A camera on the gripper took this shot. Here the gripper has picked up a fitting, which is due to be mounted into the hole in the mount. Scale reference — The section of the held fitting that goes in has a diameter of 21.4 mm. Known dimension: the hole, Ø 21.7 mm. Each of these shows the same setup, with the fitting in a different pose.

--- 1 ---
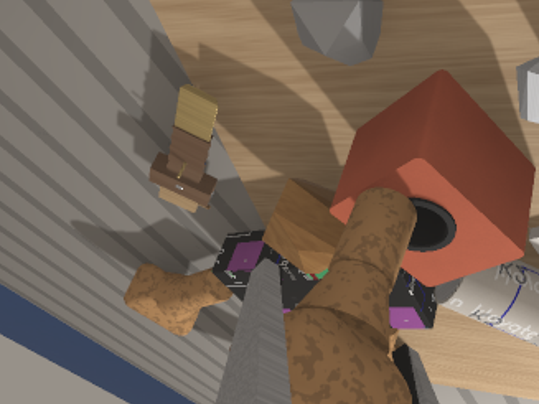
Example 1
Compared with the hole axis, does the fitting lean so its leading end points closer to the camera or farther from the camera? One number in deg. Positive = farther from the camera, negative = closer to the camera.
0
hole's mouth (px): [415, 227]
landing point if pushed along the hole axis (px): [387, 207]
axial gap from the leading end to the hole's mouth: 1 mm

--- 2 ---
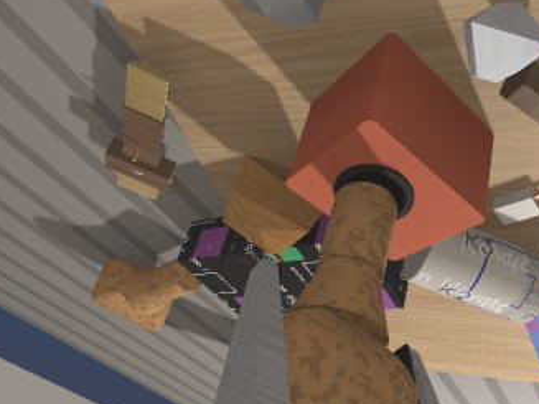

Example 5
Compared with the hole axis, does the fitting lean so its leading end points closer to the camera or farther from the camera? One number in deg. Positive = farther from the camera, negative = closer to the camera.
0
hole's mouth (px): [373, 196]
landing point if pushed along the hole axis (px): [368, 194]
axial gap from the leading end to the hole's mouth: 4 mm

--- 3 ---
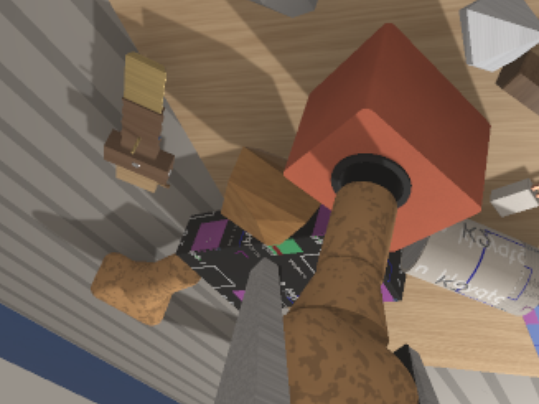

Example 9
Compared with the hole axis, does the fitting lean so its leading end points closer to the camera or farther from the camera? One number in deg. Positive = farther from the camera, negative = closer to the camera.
0
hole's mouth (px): [370, 186]
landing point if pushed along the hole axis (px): [370, 186]
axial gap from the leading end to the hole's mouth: 7 mm

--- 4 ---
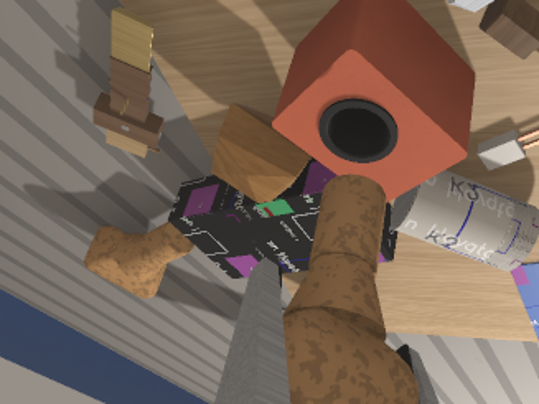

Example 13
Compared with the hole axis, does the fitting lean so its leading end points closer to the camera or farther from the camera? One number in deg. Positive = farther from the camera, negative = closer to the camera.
-1
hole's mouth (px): [357, 134]
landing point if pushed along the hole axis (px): [366, 140]
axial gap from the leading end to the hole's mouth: 24 mm

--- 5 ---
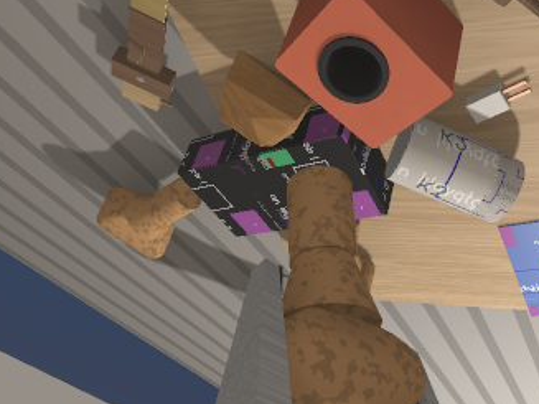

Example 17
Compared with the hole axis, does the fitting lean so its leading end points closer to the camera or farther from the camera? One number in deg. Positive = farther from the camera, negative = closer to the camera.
-1
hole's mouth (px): [352, 73]
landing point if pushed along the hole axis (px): [354, 64]
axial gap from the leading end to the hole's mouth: 60 mm
